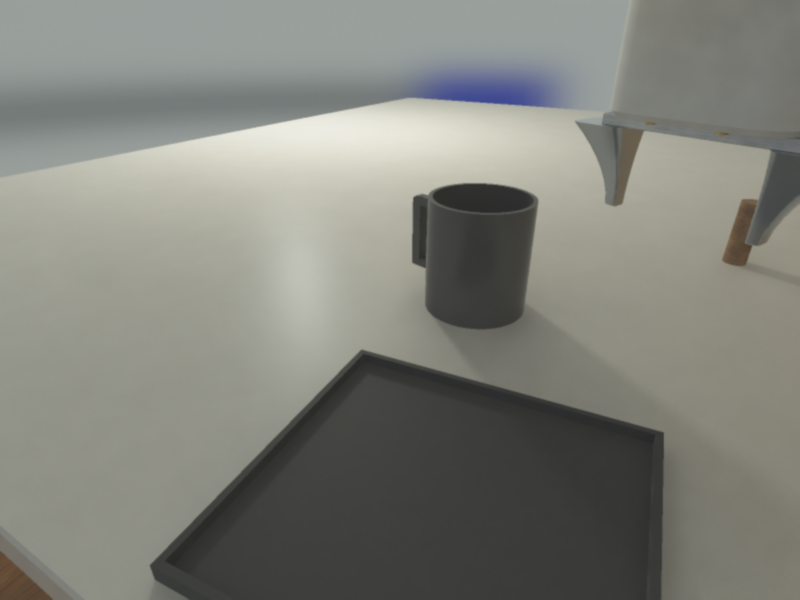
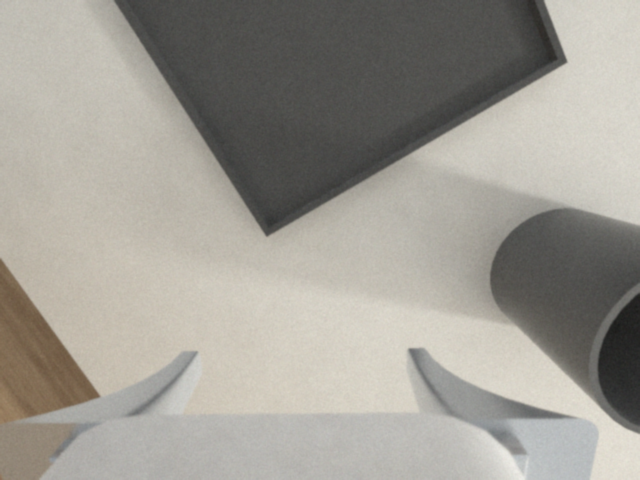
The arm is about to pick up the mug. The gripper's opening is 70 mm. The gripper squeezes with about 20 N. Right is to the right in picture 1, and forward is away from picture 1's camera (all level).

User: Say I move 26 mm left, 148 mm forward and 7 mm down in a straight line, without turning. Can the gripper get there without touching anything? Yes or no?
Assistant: Yes
